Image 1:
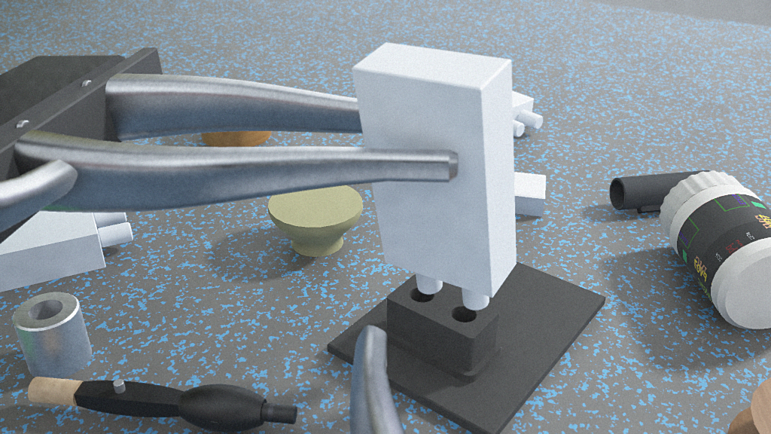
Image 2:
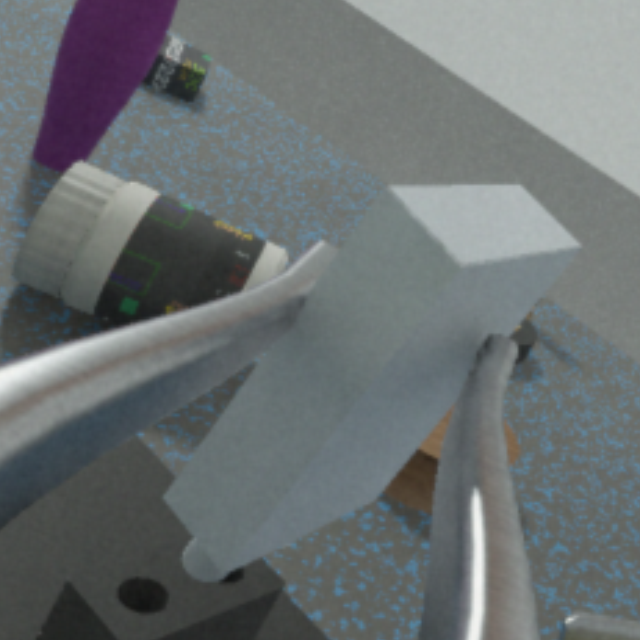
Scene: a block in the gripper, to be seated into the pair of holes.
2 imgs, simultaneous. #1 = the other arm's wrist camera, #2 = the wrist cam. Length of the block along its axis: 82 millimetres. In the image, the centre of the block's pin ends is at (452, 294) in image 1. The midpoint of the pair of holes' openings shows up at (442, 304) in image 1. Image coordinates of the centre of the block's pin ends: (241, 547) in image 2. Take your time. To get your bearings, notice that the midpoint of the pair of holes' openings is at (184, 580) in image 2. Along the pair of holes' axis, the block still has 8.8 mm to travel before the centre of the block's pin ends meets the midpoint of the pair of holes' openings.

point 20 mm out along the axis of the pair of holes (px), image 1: (445, 255)
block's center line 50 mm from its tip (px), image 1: (439, 166)
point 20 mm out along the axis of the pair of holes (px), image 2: (231, 494)
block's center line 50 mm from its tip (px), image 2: (386, 358)
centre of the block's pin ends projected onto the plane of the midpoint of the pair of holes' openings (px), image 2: (220, 583)
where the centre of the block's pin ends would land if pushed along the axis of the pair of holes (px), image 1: (451, 315)

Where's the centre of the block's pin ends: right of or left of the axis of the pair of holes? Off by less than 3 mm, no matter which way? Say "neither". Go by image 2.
right

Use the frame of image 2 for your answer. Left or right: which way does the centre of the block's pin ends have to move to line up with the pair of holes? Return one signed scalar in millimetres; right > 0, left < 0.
-5.9

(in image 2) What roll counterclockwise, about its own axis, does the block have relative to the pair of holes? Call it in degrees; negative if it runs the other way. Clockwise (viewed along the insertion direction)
4

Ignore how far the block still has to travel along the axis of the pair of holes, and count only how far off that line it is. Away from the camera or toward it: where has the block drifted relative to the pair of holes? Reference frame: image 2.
Away from it

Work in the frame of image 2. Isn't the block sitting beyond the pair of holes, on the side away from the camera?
Yes

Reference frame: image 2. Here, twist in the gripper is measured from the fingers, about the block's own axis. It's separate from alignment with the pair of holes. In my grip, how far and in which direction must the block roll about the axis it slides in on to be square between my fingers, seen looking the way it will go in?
25° counterclockwise

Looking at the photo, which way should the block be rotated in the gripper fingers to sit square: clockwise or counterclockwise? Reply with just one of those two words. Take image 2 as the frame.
counterclockwise

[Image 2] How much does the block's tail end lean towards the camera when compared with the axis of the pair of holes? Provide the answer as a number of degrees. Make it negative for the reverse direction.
8

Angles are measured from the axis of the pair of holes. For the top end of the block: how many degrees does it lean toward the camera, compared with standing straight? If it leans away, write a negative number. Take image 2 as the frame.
+8°

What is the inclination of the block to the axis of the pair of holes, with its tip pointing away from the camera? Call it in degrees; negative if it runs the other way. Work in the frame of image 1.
7

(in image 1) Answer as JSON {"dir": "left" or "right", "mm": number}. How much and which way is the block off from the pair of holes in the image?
{"dir": "right", "mm": 3.1}

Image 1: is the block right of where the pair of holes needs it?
yes
